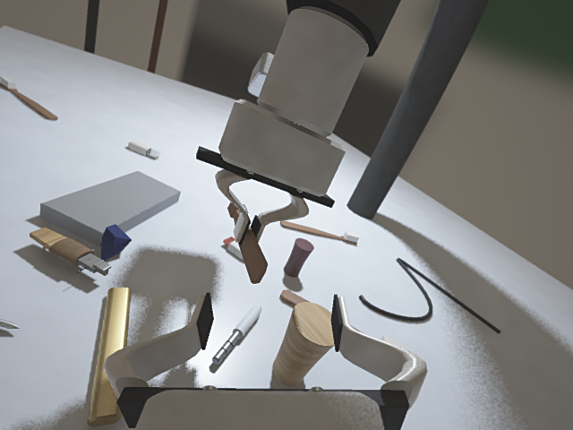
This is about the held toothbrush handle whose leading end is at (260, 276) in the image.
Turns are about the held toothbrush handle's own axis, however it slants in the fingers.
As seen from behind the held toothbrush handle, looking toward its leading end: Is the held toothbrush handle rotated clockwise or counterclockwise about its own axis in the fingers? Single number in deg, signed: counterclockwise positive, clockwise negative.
7
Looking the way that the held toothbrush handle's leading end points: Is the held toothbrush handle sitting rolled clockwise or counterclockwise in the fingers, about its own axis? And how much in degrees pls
7° counterclockwise
